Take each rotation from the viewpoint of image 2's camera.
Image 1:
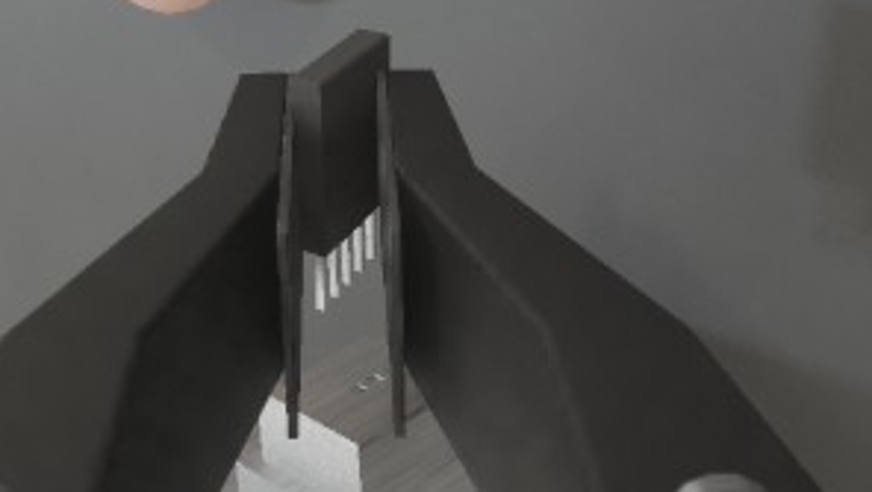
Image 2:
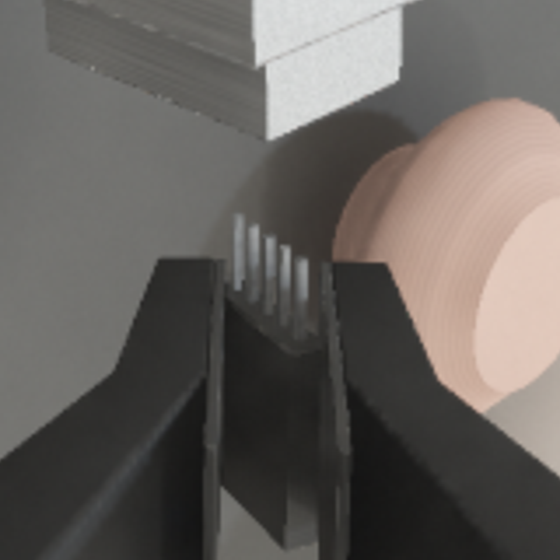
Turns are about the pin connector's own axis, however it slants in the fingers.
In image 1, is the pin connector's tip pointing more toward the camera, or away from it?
away
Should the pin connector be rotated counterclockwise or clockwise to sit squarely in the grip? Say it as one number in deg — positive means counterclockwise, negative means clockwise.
-30
